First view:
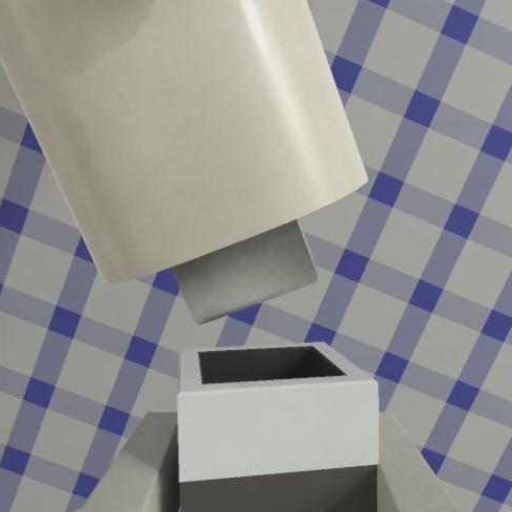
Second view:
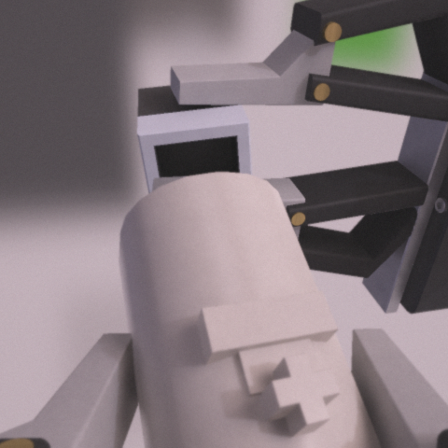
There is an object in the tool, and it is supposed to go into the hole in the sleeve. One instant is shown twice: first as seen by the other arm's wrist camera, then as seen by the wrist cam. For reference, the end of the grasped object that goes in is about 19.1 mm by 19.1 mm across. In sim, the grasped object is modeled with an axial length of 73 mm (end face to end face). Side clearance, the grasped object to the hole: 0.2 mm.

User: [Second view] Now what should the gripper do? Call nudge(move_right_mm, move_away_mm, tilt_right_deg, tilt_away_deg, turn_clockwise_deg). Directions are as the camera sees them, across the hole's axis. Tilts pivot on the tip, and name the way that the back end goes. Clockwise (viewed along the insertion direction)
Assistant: nudge(3.5, 0.1, -4, -22, -12)
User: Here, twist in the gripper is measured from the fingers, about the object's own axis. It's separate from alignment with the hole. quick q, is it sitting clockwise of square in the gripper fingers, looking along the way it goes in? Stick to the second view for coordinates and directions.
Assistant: yes
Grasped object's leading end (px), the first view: (260, 287)
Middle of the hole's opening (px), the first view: (265, 362)
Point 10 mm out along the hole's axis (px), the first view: (264, 298)
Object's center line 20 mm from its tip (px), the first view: (213, 170)
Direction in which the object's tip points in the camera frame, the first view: [0.36, 0.91, 0.19]
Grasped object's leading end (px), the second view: (190, 202)
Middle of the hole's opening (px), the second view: (200, 177)
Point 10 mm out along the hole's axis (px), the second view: (204, 197)
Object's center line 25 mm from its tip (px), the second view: (215, 297)
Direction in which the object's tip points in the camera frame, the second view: [-0.27, -0.78, 0.56]
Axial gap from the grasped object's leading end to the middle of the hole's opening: 0.0113 m
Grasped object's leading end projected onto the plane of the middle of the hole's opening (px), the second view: (186, 179)
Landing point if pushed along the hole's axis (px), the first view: (261, 357)
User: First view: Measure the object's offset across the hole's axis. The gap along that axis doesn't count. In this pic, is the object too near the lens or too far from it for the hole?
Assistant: Too far
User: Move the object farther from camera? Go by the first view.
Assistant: No
